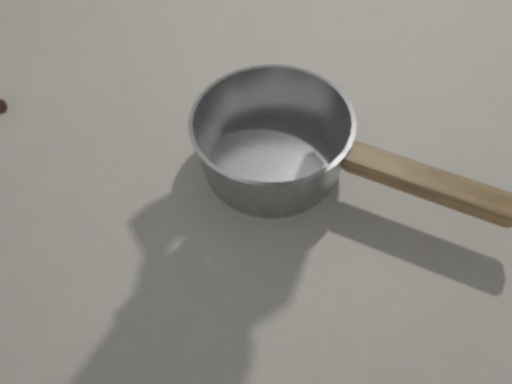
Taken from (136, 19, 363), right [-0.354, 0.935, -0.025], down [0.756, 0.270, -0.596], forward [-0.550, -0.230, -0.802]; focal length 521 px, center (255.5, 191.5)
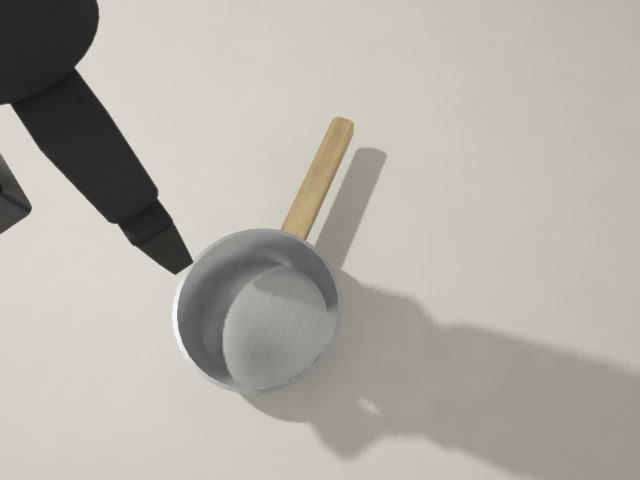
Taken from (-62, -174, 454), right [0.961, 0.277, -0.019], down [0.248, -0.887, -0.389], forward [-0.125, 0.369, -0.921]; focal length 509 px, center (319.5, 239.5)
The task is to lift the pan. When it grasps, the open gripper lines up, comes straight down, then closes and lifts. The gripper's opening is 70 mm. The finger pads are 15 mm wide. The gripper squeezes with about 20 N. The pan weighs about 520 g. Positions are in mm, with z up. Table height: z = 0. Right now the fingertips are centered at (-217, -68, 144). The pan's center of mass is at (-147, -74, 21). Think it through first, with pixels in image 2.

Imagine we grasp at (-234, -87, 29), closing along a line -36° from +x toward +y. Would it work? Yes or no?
Open fingertips: (147, 263) and (189, 323)
Their height above the table: 29 mm
Way in: a finger hits the pan at (177, 319).
Answer: No
